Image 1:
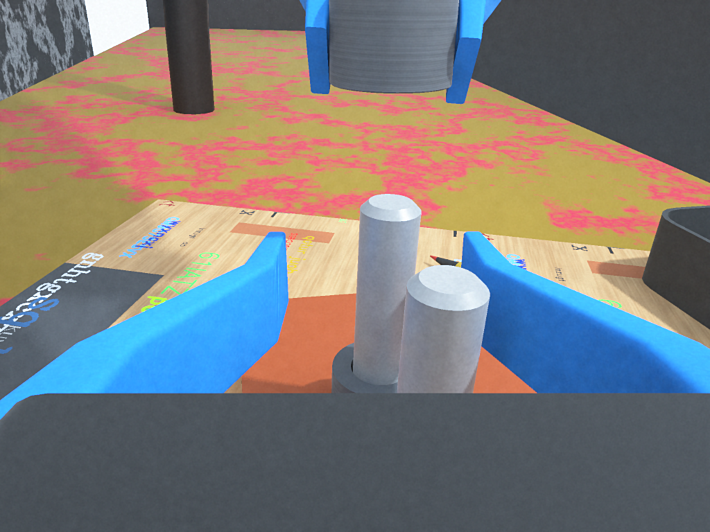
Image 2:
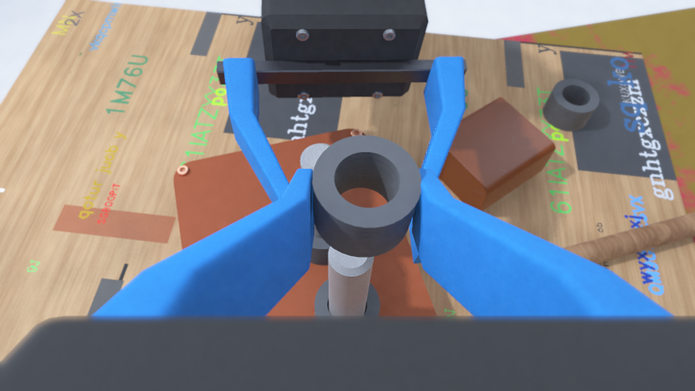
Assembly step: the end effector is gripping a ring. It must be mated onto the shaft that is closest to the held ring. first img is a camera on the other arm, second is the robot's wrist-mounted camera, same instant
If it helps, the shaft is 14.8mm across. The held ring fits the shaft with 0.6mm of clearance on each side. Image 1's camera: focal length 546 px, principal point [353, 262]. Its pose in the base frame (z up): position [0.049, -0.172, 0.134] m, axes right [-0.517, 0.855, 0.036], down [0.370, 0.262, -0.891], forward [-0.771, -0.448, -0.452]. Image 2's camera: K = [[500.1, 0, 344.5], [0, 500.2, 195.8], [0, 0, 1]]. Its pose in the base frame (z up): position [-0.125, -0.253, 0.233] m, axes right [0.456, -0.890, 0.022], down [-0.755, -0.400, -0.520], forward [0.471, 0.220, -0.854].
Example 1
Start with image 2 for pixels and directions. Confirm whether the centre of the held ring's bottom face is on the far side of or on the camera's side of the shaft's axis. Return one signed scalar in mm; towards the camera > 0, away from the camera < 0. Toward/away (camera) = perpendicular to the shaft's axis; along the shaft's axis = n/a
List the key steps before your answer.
Image 2: leading end at [361, 213], shaft at [351, 252]
Image 1: leading end at [390, 84], shaft at [391, 201]
Let g be the gap along the axis, d the offset away from image 2's camera, and s the offset to the right in image 2
s ≈ 2.0 mm
In image 2 it looks 10.9 mm out along the axis: 0.42 g + 0.91 d - 0.01 s = 10.9
In image 1 it looks 25.6 mm out along the axis: 0.94 g - 0.35 d + 0.03 s = 25.6
Solving: g = 27.0 mm, d = -0.5 mm
Answer: +0.5
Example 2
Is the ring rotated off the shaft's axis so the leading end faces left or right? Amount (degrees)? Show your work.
Leading end at [361, 213]
10 mm back along its center line: [364, 194]
If it were straight, that would be at [363, 193]
The difference has a component of 1.1 px right
At about 3.92 px/mm, that's 1.1 / 3.92 = 0.3 mm
Its rear end leans asin(0.3 / 10) = 2° that way, so its leading end points left
Answer: left, 2 deg
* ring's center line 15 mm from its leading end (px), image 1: [393, 8]
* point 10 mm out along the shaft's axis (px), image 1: [394, 161]
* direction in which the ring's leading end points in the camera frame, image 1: [-0.01, 0.90, 0.44]
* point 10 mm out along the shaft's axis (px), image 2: [352, 238]
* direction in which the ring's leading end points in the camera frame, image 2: [-0.05, 0.51, 0.86]
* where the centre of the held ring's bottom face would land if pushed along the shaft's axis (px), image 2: [357, 254]
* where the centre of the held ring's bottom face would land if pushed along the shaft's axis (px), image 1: [382, 200]
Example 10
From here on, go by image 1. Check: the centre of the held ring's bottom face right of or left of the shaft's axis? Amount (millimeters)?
left, 2.0 mm
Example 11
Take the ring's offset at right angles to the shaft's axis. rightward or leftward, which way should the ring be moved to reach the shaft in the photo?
rightward
